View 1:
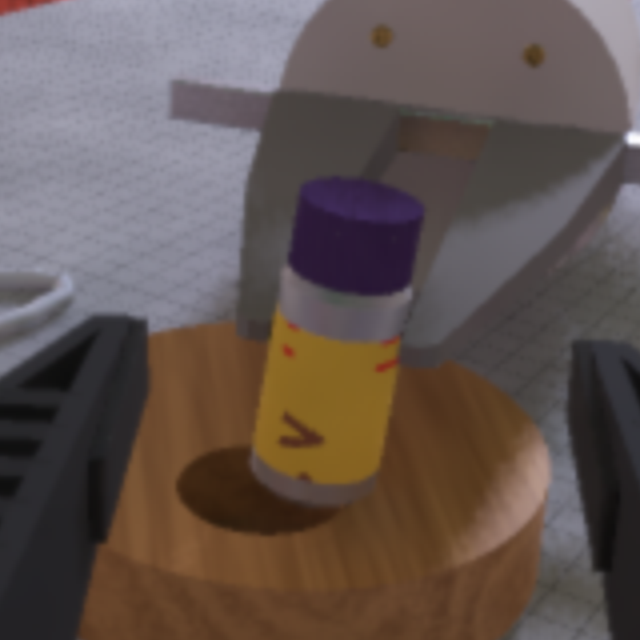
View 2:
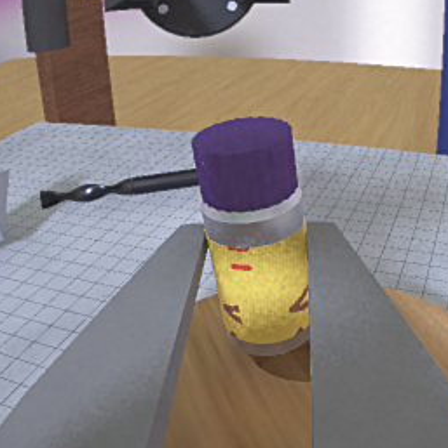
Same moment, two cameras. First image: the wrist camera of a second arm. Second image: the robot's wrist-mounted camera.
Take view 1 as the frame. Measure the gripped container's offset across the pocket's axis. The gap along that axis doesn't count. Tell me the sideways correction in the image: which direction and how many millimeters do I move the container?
Left, 8.0 mm

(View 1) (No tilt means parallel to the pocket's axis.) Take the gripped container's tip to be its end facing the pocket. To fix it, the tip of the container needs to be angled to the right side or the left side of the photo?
It needs to be angled to the right side.

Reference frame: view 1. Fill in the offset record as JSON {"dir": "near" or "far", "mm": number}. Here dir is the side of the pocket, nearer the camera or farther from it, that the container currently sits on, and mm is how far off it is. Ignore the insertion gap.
{"dir": "near", "mm": 1.8}

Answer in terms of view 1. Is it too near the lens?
Yes
